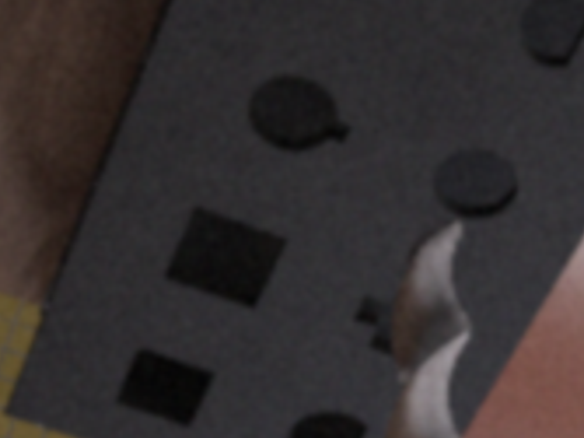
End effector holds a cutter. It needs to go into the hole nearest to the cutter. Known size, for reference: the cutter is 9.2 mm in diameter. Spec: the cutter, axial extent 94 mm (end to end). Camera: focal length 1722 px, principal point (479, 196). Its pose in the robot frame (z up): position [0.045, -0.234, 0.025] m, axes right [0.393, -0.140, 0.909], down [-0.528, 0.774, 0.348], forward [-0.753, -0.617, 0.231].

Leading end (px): (434, 244)
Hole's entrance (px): (475, 184)
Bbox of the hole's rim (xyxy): [432, 148, 518, 219]
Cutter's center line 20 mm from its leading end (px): (430, 346)
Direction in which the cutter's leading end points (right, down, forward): [0.00, -0.55, 0.83]
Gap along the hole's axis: 16.5 mm
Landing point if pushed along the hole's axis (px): (437, 170)
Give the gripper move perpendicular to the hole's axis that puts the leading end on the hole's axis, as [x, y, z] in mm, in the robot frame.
[0.1, 0.0, 5.4]
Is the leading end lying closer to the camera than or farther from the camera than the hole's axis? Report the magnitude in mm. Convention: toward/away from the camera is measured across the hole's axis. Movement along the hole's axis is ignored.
2.0 mm closer
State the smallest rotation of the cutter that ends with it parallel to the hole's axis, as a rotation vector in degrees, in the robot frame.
[0, 0, 1]
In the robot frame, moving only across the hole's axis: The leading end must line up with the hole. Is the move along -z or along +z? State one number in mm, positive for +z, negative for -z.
+5.4
